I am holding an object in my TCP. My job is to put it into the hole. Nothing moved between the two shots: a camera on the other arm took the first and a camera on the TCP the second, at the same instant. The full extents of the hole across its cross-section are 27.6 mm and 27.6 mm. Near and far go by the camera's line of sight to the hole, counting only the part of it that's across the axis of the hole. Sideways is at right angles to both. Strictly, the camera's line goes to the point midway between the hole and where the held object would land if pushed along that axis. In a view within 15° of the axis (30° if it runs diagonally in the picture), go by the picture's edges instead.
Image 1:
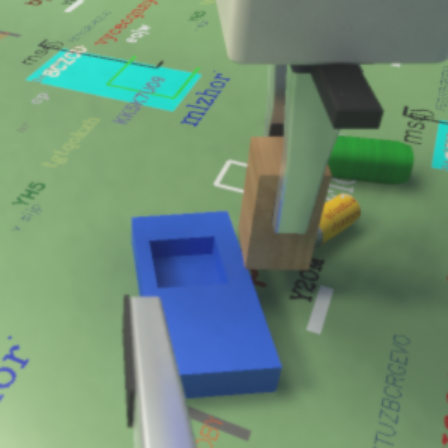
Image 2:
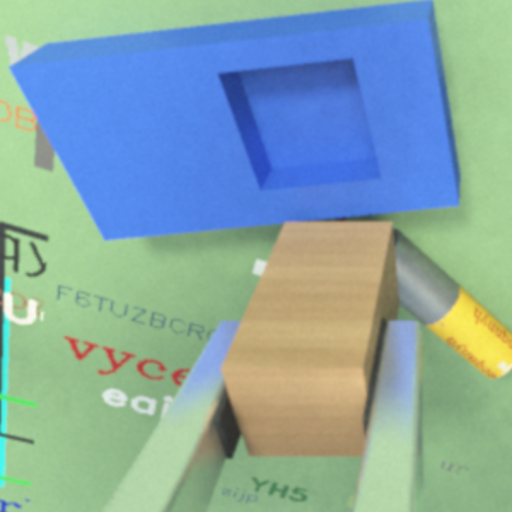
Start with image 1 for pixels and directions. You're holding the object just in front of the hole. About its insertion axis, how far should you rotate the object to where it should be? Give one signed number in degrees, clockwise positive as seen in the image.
-7°

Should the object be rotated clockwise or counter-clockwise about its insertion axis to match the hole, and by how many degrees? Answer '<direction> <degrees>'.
counter-clockwise 7

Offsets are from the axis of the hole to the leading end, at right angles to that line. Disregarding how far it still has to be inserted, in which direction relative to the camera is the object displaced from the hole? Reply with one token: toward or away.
away

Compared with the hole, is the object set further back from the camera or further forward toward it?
Further back

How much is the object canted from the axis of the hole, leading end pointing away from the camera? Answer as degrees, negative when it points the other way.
0

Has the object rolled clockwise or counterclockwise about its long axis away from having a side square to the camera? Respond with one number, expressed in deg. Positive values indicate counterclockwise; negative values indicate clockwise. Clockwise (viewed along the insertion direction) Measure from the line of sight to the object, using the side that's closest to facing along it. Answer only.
15
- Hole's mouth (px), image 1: (187, 261)
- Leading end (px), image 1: (271, 248)
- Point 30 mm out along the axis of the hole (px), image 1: (191, 202)
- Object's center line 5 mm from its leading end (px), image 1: (273, 239)
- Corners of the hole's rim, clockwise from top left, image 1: (148, 240), (214, 236), (228, 283), (157, 288)
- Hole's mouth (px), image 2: (303, 128)
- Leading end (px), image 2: (345, 264)
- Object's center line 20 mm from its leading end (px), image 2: (328, 321)
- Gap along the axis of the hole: 2.8 mm
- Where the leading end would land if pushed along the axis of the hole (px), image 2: (347, 257)
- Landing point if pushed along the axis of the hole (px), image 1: (271, 253)
